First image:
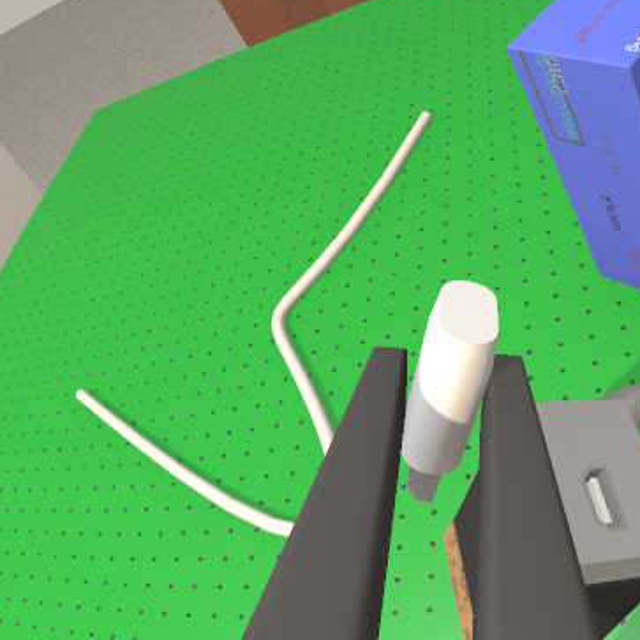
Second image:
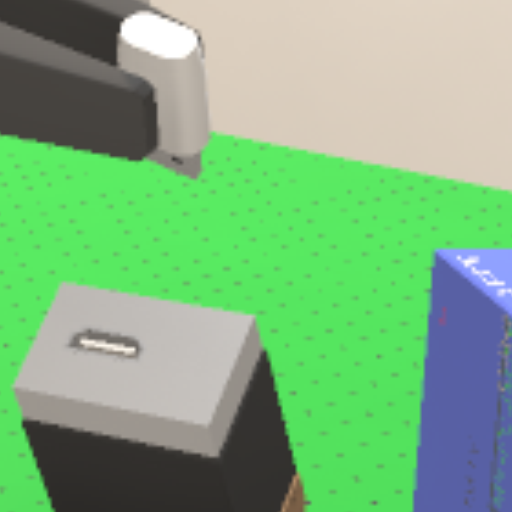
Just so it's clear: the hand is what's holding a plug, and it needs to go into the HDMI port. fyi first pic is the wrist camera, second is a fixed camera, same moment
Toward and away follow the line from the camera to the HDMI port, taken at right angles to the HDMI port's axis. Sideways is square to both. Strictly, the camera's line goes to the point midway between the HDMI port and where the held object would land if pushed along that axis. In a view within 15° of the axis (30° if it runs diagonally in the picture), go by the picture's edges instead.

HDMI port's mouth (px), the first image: (602, 498)
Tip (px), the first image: (421, 471)
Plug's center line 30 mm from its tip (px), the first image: (459, 344)
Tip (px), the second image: (171, 160)
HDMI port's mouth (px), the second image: (106, 343)
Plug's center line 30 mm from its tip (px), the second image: (160, 59)
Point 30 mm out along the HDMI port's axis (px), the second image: (75, 244)
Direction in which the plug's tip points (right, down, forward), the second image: [0.19, 0.65, 0.73]
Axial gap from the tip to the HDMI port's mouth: 10.6 mm
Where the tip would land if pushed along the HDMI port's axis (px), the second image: (180, 195)
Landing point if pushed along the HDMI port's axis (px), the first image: (408, 501)

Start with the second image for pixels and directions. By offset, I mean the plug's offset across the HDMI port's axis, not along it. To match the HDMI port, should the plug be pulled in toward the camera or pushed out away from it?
Pulled in

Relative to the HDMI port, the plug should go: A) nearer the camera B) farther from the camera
A

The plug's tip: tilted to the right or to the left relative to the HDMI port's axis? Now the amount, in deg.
Left, 6°

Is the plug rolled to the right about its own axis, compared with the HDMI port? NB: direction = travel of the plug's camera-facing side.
No

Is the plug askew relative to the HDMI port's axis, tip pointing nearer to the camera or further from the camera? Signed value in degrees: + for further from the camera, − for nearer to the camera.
3

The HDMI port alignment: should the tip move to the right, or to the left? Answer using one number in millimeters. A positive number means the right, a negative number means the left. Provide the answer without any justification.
-22.2

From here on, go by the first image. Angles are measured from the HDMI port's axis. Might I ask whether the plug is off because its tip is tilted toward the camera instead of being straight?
Yes

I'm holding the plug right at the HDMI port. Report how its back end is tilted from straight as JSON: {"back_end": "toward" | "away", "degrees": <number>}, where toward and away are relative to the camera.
{"back_end": "away", "degrees": 5}
